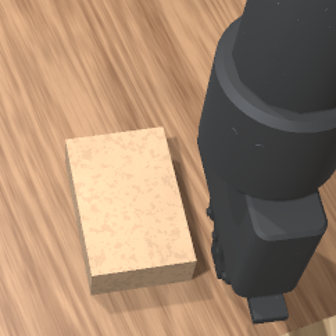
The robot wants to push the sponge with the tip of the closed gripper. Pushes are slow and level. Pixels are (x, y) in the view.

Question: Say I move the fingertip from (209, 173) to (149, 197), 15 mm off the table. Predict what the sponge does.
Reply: It slides along with almost no turn.

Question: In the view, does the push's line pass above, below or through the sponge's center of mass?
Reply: Through it

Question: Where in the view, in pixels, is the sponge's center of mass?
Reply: (127, 209)

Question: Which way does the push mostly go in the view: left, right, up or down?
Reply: left
